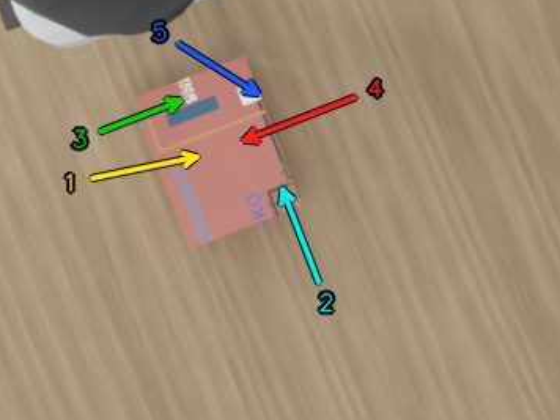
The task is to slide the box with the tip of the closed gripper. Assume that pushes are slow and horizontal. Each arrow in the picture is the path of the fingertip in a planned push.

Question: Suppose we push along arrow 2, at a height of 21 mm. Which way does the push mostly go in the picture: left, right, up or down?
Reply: up

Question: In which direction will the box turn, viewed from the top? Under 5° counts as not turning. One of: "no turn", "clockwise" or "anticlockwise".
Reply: anticlockwise
